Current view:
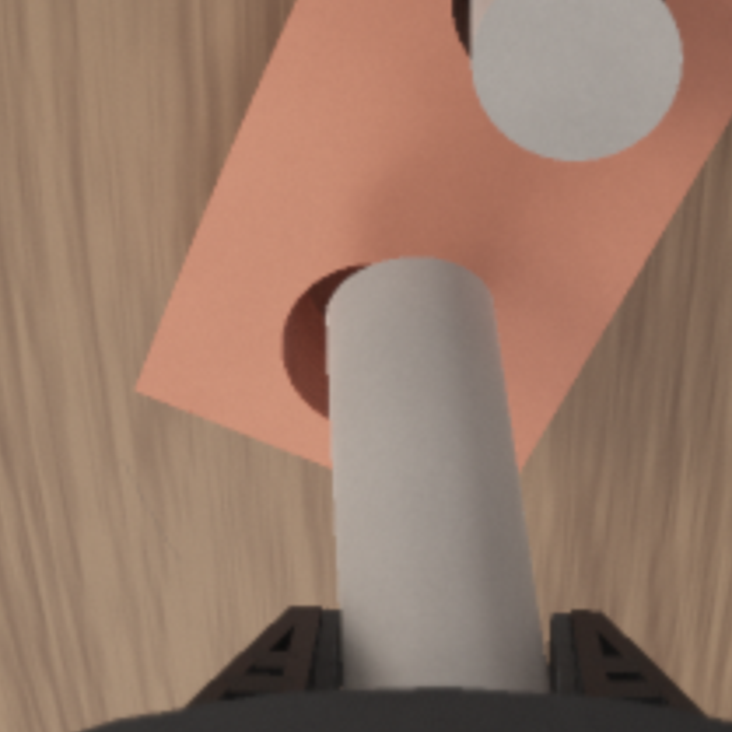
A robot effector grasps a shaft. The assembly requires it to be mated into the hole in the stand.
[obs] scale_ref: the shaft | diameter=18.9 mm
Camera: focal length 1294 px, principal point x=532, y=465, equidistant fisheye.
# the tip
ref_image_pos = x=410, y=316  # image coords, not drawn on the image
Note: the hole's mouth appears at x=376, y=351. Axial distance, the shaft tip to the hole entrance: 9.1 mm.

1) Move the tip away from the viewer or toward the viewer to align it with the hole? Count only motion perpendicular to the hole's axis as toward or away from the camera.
away
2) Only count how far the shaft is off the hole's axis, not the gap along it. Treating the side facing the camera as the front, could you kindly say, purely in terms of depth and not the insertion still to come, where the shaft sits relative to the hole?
In front of it
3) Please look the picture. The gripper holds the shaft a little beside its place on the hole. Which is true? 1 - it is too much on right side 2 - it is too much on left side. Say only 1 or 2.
1
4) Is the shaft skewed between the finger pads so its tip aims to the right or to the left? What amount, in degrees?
6° left
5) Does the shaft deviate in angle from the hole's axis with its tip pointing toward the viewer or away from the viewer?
toward
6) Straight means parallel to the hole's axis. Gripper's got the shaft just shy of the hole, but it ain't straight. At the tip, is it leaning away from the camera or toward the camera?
Toward
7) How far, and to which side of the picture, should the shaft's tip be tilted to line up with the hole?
8° to the right
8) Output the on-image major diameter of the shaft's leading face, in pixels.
168
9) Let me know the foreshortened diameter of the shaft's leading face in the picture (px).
112
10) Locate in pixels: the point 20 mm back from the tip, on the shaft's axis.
x=424, y=460
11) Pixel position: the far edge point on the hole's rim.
x=368, y=432
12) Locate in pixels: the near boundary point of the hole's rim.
x=385, y=264
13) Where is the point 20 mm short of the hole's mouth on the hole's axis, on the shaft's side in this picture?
x=365, y=437
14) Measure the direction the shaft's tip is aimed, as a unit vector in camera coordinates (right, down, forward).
[-0.13, -0.81, 0.57]
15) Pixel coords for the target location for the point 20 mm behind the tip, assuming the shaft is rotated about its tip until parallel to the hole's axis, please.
x=403, y=405
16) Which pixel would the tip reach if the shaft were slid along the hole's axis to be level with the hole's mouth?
x=413, y=282
